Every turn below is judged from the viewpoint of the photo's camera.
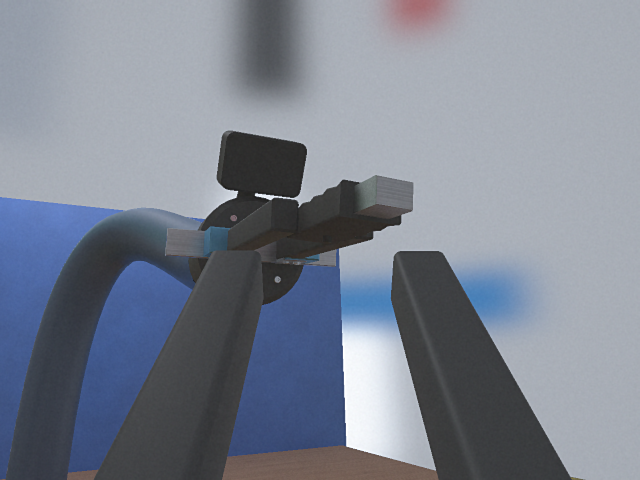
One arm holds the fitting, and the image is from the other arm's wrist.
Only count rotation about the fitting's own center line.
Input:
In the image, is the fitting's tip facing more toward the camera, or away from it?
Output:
Toward
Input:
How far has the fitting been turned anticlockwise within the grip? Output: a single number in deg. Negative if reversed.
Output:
-2.4
